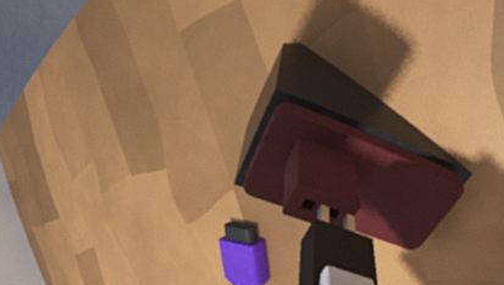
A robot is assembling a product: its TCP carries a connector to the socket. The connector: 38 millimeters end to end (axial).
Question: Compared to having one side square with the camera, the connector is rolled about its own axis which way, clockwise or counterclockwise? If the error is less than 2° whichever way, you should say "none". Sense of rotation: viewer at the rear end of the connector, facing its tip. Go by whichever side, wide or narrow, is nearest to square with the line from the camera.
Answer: clockwise

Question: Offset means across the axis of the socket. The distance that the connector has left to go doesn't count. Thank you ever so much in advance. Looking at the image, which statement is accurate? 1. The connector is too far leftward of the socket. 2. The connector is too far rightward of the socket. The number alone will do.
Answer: 2

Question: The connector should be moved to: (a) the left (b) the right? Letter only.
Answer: a

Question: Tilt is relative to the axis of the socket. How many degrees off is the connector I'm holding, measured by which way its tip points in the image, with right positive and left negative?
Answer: 1.7°

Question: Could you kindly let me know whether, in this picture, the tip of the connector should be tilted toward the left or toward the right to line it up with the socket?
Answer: The tip should be tilted toward the left.

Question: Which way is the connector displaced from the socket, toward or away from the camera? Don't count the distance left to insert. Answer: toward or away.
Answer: toward
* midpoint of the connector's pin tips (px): (336, 213)
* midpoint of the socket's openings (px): (321, 209)
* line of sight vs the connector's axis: 40.2°
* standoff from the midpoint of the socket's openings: 4.8 mm
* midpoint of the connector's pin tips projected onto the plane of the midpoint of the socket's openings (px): (335, 203)
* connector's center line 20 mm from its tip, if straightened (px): (339, 264)
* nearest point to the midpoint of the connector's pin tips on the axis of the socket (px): (321, 220)
